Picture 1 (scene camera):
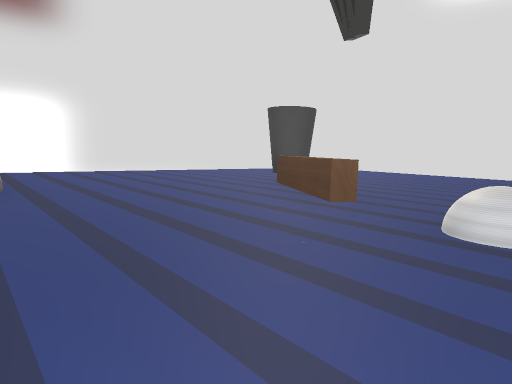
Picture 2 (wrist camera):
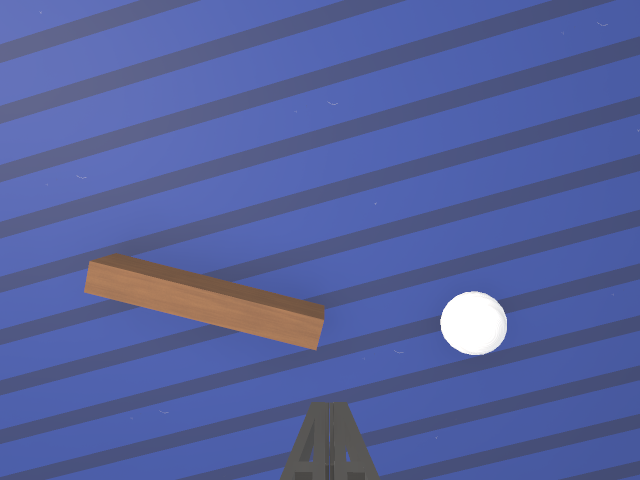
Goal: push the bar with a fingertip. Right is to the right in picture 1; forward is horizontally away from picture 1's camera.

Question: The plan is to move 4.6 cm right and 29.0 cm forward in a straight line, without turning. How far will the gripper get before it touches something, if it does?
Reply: All the way
